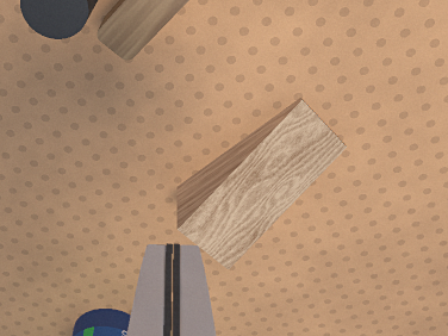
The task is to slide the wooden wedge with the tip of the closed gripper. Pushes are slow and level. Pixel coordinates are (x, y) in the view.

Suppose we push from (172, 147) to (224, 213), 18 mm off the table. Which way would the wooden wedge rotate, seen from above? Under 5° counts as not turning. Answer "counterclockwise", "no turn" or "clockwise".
counterclockwise
